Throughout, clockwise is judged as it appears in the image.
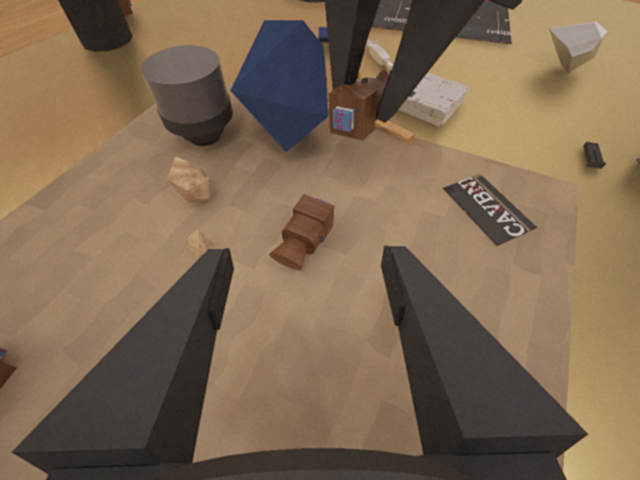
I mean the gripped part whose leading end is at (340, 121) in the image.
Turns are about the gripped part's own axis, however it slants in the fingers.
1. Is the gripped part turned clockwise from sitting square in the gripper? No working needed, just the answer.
No
